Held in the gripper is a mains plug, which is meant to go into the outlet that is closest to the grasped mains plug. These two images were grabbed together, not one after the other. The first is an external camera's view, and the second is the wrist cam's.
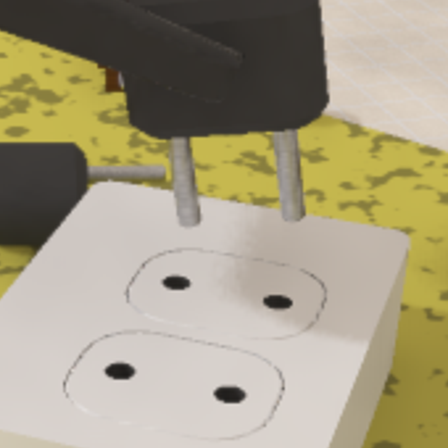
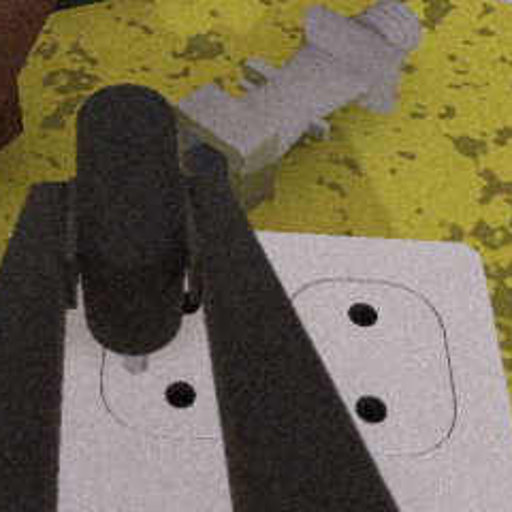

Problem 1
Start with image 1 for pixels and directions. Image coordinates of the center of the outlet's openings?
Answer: (226, 292)

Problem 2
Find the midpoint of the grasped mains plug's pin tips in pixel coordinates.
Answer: (241, 220)

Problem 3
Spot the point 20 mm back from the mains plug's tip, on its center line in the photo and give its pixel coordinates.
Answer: (228, 118)

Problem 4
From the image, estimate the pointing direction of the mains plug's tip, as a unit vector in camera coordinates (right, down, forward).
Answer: [0.18, 0.85, 0.50]

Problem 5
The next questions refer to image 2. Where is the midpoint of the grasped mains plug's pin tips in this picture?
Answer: (133, 309)

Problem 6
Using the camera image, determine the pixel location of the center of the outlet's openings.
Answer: (183, 347)

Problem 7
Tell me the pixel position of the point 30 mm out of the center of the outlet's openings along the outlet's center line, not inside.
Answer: (184, 236)

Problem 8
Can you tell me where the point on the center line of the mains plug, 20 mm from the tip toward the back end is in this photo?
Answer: (131, 253)

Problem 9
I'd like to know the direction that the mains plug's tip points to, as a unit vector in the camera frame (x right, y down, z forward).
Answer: [0.05, 0.61, 0.79]

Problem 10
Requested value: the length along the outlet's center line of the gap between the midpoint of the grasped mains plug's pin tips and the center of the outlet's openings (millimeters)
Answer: 10

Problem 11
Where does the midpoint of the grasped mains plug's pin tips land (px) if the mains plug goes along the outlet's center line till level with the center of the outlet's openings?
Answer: (135, 344)

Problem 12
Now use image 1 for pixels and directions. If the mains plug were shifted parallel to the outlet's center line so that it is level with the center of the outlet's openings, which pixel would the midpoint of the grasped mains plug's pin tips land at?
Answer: (237, 270)

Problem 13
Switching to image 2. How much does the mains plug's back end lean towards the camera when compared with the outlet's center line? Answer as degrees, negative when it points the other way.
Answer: 11

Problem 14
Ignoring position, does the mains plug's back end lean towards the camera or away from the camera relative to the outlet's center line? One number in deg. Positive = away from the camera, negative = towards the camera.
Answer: -11

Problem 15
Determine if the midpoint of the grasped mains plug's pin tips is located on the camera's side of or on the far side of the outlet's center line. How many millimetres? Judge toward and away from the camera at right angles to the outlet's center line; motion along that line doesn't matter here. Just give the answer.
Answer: 0 mm

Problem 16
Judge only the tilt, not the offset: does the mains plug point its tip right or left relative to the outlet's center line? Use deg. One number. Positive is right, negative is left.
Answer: 0

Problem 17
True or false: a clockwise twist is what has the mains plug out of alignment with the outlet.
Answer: False

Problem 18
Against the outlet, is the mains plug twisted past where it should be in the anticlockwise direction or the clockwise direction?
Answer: anticlockwise
